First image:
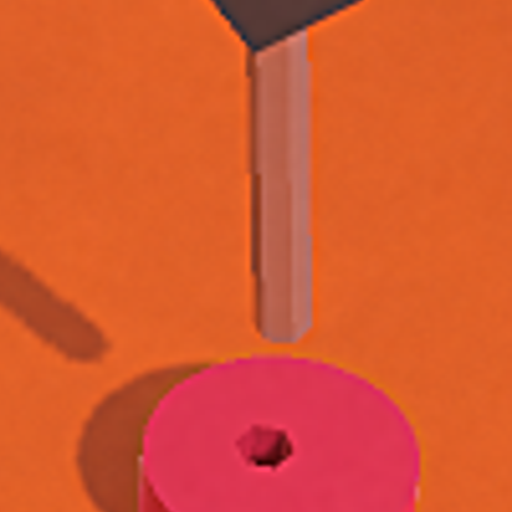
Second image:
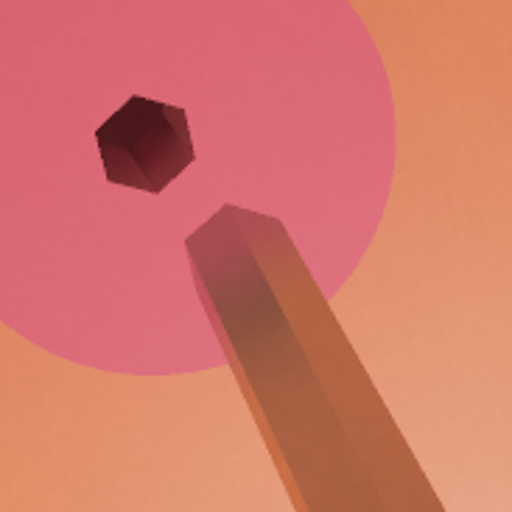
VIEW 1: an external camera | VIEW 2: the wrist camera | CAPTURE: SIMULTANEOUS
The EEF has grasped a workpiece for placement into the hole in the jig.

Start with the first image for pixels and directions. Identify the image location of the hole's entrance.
(264, 446)
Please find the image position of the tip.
(282, 327)
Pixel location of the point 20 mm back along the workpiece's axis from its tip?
(280, 217)
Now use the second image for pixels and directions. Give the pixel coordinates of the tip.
(236, 252)
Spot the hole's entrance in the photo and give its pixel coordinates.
(145, 145)
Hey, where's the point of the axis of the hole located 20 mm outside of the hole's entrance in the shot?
(216, 246)
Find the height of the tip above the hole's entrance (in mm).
22 mm
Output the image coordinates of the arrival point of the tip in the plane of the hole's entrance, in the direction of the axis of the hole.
(155, 139)
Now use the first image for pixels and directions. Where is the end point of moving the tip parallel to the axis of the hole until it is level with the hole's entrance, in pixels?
(269, 443)
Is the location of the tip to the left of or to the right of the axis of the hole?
Right
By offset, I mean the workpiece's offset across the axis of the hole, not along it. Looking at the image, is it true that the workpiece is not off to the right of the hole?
No
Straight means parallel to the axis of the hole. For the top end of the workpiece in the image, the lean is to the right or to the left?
left
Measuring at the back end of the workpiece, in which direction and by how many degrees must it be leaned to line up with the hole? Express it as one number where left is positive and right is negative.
-6°
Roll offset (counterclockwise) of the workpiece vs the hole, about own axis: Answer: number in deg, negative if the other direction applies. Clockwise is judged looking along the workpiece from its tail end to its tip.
0
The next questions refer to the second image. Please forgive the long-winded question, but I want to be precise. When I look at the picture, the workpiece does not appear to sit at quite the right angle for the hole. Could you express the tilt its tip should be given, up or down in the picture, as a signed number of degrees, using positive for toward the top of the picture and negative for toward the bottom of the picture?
+2°
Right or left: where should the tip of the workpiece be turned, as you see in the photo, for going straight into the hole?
left
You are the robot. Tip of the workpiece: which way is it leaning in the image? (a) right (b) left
a
